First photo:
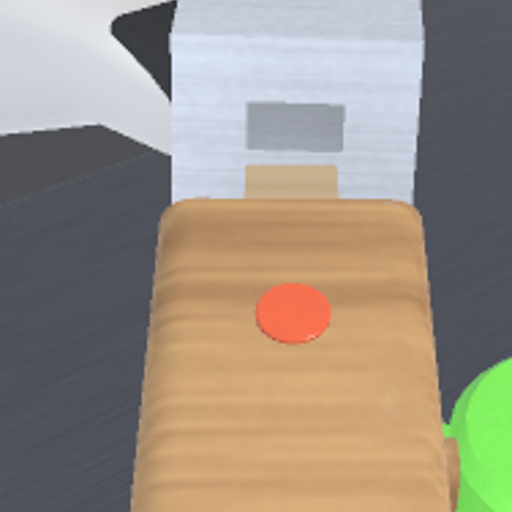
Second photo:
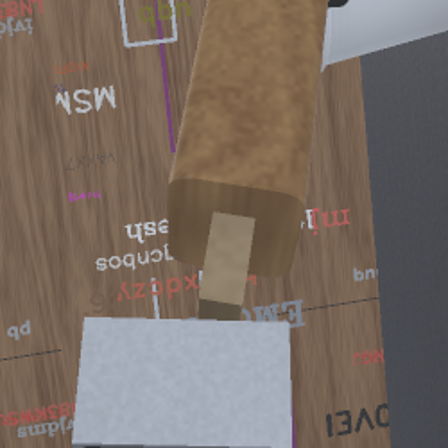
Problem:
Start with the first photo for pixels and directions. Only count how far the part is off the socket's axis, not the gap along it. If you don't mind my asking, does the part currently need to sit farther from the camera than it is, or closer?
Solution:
closer

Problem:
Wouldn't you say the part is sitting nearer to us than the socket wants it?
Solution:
No

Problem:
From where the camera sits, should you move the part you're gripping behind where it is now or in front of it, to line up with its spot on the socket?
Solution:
In front

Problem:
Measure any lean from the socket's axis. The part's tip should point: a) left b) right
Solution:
b

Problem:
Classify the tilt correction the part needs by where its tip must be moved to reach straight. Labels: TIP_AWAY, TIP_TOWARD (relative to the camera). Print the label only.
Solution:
TIP_AWAY

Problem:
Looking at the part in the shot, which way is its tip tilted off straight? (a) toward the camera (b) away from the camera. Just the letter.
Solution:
a
